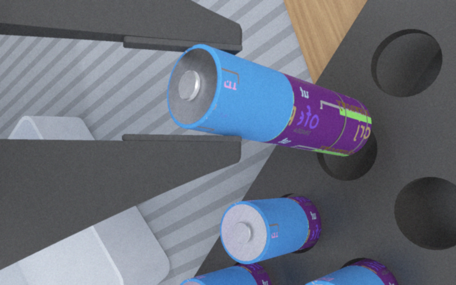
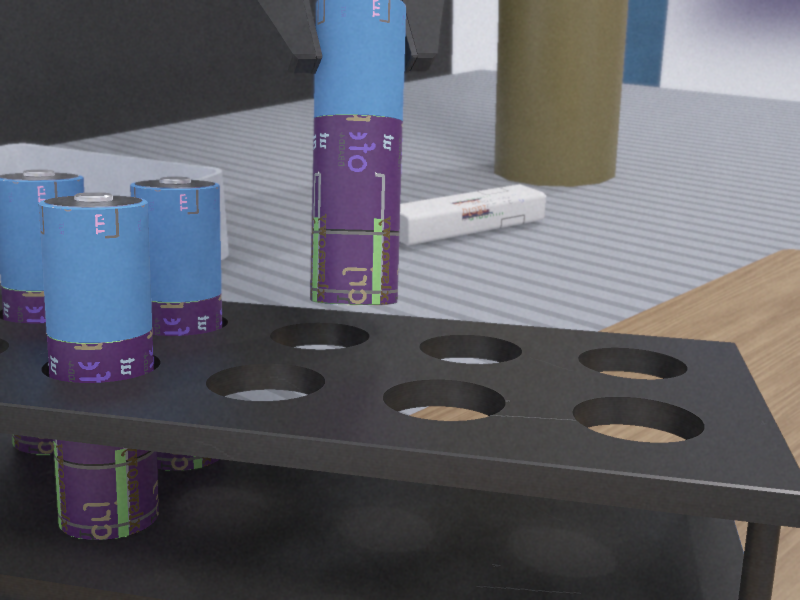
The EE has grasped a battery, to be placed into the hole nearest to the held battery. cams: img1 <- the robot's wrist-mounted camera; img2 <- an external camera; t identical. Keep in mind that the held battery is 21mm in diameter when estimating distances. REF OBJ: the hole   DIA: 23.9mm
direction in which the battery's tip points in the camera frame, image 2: [-0.03, 1.00, 0.07]
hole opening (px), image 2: [320, 335]
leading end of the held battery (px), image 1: [344, 127]
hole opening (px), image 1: [345, 148]
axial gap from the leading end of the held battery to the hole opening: 0.8 cm
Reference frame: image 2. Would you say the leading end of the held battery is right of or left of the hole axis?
right
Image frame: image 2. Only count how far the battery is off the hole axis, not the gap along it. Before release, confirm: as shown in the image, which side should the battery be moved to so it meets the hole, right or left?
Left
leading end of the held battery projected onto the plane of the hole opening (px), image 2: [353, 336]
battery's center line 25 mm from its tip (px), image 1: [302, 115]
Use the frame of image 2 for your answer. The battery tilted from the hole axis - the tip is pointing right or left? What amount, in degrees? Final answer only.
left, 1°
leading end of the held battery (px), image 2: [353, 302]
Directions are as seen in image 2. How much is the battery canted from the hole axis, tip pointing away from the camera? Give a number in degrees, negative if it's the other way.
-9
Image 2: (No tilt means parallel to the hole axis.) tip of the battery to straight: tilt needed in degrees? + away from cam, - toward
+9°
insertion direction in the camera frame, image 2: [-0.03, 0.97, 0.23]
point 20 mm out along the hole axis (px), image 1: [321, 146]
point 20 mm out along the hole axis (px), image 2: [320, 253]
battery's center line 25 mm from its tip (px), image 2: [356, 197]
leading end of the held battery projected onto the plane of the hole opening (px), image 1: [353, 128]
